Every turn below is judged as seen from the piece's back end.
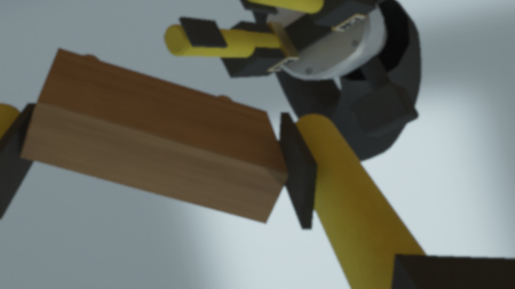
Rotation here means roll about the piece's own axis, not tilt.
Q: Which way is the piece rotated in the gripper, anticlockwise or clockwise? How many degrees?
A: Clockwise, 17 degrees
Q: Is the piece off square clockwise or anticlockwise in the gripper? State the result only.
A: Clockwise
